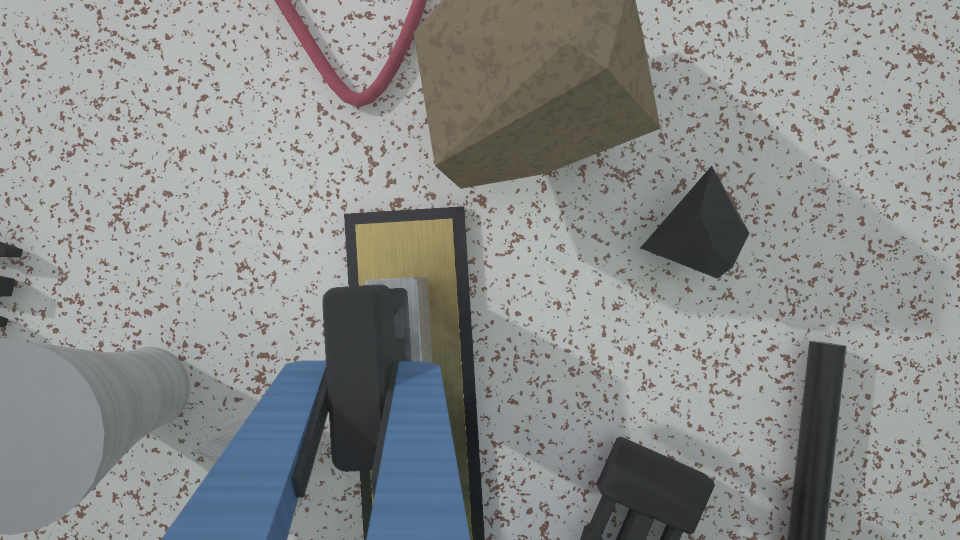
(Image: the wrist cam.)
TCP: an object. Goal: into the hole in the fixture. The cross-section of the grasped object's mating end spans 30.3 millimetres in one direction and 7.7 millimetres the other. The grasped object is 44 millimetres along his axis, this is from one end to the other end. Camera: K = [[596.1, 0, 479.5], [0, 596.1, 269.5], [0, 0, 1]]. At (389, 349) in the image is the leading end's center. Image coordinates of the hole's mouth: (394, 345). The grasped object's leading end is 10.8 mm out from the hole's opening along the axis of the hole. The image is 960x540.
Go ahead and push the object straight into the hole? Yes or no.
Yes. It's lined up and straight, so slide it straight in.
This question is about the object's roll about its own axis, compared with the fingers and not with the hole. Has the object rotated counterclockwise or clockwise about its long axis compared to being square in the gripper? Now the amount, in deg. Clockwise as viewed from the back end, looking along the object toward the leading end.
Counterclockwise, 4°
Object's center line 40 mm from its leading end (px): (359, 375)
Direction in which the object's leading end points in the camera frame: [0.00, 0.01, 1.00]
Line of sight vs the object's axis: 11°
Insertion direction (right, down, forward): [0.00, 0.00, 1.00]
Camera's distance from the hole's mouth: 16.8 cm
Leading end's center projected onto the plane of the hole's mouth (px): (395, 344)
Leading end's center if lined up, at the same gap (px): (388, 350)
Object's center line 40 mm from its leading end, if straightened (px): (358, 377)
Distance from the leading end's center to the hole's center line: 0.2 mm
